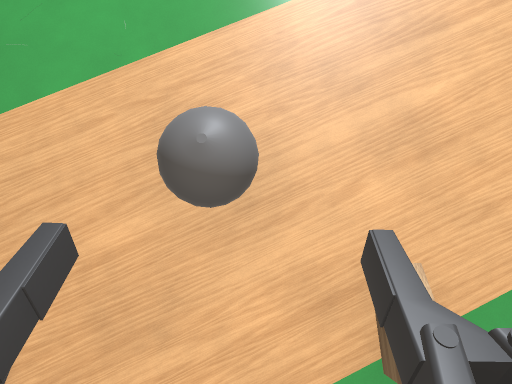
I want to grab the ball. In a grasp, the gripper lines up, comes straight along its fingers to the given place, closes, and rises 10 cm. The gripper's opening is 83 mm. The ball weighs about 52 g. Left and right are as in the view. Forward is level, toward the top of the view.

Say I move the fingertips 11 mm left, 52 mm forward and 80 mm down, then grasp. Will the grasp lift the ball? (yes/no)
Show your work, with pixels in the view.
Open fingertips: (137, 158) and (291, 161)
Their height above the table: 31 mm
Way in: clear.
The fingers overlap it by 23 mm from their tips.
Width at the pads: 53 mm
Once gripped, the pads press on it about 10° from head-on.
Weight: about 52 g
Center of mass: (208, 157)
The pads can hold that.
Answer: yes
